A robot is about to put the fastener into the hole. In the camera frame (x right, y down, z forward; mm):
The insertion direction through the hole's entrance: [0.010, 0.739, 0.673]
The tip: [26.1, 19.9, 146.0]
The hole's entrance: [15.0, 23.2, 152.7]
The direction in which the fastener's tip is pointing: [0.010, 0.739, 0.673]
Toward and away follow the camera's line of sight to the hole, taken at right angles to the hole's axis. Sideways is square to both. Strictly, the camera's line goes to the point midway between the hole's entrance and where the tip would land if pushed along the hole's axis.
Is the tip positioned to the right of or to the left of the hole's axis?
right

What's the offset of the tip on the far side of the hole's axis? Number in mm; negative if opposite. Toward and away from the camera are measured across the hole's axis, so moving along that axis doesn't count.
-0.5

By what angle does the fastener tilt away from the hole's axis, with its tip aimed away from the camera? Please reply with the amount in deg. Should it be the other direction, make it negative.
0
